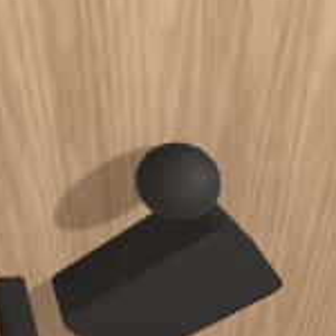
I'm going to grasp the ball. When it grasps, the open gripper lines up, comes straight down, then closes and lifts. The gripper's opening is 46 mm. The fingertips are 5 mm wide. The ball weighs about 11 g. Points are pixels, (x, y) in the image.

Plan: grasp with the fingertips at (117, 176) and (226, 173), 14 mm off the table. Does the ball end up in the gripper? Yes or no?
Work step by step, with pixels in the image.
Way in: clear.
The fingers overlap it by 19 mm from their tips.
Width at the pads: 31 mm
Once gripped, the pads press on it head-on.
Weight: about 11 g
Center of mass: (176, 180), 1 mm horizontally from the middle of where it's gripped
The pads can hold that.
Answer: Yes
